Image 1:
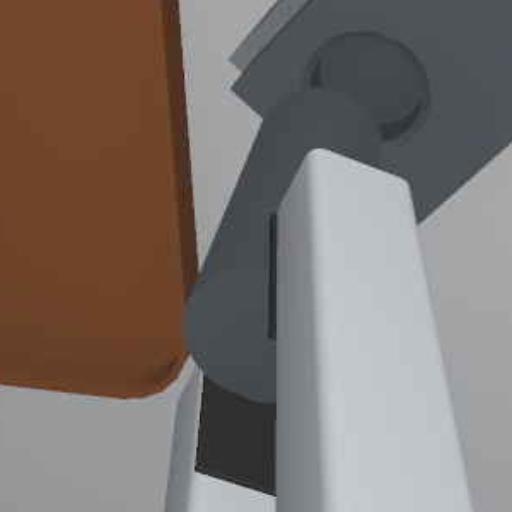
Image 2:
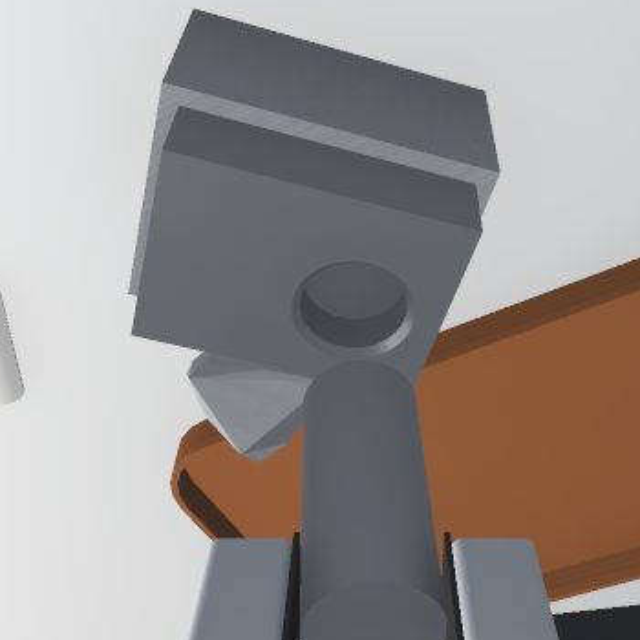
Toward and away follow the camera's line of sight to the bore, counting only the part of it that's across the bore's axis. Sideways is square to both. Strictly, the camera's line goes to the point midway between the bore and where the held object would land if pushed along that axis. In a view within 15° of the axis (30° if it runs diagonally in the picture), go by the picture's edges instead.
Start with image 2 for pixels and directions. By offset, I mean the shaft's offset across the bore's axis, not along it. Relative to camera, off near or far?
Far
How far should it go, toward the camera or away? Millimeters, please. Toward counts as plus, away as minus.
+3.9 mm
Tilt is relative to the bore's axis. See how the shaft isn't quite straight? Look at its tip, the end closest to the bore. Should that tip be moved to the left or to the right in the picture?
Right
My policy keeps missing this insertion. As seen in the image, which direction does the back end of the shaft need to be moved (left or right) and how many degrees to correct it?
Left, 3.4 degrees
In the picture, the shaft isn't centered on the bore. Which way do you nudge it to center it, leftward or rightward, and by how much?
Leftward, 2.2 mm
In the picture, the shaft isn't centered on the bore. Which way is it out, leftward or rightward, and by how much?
Rightward, 2.2 mm
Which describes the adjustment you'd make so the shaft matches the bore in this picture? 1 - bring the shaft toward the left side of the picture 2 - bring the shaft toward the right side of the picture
1
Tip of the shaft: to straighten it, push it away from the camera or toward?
Toward
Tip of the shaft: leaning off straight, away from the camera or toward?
Away
